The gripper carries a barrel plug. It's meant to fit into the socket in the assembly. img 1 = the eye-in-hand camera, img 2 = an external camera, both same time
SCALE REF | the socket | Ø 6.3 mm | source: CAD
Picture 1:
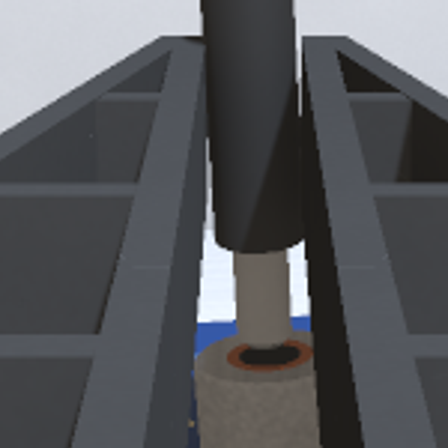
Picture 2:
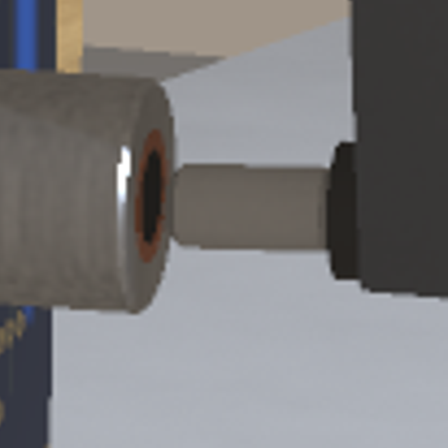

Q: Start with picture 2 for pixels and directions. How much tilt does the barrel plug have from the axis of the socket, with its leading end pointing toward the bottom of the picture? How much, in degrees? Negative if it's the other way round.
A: +2
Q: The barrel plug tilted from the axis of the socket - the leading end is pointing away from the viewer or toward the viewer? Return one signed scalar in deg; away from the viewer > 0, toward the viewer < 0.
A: +2
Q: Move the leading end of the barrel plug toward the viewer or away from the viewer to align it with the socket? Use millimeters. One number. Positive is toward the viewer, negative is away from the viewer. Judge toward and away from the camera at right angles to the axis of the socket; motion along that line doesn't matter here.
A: 0
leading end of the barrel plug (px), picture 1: (265, 341)
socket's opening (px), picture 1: (269, 355)
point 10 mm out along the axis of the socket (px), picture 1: (262, 259)
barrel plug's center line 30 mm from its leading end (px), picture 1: (249, 49)
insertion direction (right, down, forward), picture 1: [0.07, 0.97, 0.25]
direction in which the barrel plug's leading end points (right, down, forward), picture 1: [0.05, 0.96, 0.29]
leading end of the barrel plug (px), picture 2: (171, 205)
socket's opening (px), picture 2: (151, 196)
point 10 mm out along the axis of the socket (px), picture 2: (304, 206)
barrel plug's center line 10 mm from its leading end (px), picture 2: (324, 209)
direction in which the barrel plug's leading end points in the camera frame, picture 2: [-0.98, -0.04, 0.22]
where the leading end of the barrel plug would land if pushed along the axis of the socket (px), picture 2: (152, 204)
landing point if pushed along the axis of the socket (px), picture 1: (265, 353)
